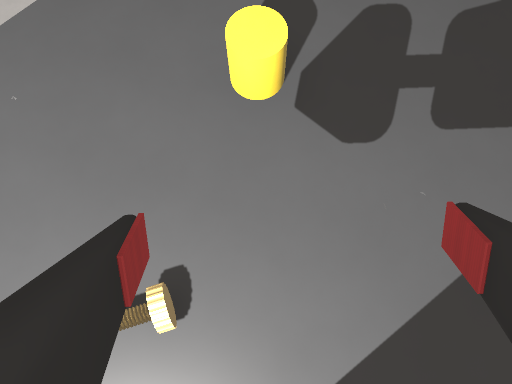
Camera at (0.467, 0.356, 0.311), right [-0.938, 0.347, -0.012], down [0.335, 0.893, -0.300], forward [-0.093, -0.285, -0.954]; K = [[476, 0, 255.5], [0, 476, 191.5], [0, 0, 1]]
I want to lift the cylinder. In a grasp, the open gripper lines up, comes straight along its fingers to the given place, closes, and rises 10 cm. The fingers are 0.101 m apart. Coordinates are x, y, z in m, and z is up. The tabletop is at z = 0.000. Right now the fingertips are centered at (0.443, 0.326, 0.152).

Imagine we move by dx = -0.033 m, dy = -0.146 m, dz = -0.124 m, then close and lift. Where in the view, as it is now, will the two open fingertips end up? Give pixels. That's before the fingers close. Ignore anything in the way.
(174, 60) and (322, 54)

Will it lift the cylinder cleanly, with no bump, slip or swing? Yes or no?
Yes

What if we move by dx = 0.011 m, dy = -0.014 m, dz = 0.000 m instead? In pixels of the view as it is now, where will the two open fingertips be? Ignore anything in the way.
(104, 210) and (396, 199)

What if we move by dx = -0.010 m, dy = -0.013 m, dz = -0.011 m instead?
(170, 201) and (441, 191)

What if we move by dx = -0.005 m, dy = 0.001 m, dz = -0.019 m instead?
(171, 242) and (438, 233)
